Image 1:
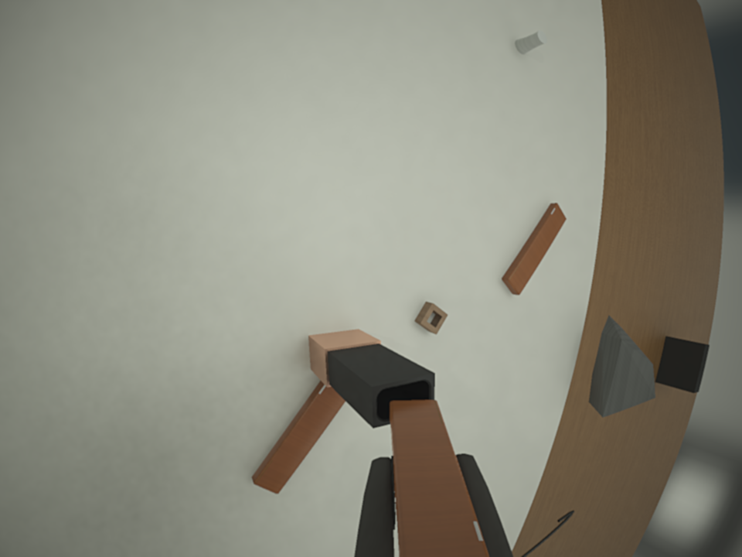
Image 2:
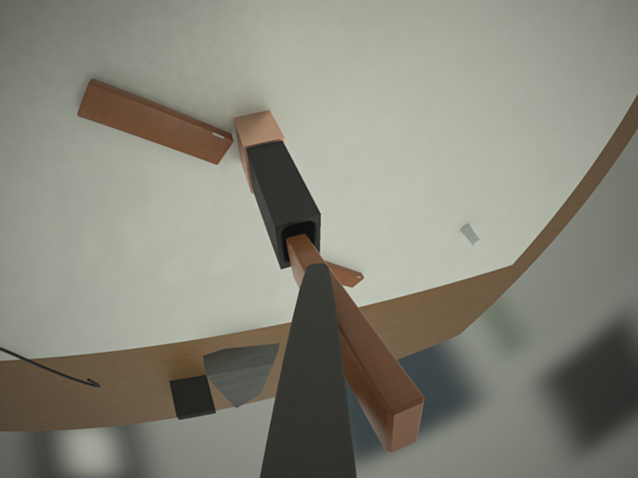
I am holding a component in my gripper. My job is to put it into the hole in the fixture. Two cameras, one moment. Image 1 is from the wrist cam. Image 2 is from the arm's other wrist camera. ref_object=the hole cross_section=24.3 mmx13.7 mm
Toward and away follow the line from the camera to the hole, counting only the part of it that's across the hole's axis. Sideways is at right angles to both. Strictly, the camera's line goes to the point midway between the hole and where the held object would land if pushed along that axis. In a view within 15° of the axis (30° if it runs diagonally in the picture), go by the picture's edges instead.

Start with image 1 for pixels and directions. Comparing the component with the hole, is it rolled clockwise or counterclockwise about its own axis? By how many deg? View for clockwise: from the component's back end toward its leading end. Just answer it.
Clockwise, 1°
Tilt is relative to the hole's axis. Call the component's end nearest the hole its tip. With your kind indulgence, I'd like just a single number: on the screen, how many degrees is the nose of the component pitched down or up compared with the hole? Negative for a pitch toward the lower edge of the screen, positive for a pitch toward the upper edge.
+18°
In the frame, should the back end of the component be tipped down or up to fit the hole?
up
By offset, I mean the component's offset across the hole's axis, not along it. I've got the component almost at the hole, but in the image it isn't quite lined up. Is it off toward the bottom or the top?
bottom
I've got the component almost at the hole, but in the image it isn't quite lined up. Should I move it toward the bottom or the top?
top
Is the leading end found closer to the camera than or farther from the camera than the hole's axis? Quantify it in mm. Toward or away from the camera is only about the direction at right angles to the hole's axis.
Farther, 2.1 mm
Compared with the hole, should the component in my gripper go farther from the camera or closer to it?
It should go closer to the camera.
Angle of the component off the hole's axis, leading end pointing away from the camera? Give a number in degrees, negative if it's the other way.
19
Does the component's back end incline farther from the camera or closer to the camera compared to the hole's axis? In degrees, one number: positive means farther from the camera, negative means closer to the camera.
-19
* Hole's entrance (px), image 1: (404, 400)
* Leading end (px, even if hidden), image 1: (413, 408)
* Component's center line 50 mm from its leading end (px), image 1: (428, 484)
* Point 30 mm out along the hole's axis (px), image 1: (447, 430)
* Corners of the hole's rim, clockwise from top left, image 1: (377, 391), (430, 379), (429, 408), (378, 422)
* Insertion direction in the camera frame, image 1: [-0.43, -0.09, 0.90]
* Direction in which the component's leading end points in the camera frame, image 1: [0.00, -0.13, 0.99]
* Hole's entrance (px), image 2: (299, 243)
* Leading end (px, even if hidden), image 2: (299, 255)
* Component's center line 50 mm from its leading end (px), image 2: (345, 333)
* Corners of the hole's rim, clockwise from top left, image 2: (281, 228), (315, 219), (315, 256), (285, 265)
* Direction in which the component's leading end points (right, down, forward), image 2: [-0.32, -0.39, 0.86]
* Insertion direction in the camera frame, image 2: [-0.36, -0.73, 0.58]
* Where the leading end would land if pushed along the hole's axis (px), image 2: (295, 246)
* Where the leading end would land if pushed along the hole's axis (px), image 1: (407, 404)
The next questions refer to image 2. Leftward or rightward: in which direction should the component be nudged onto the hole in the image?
Rightward
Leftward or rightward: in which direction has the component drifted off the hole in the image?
Leftward
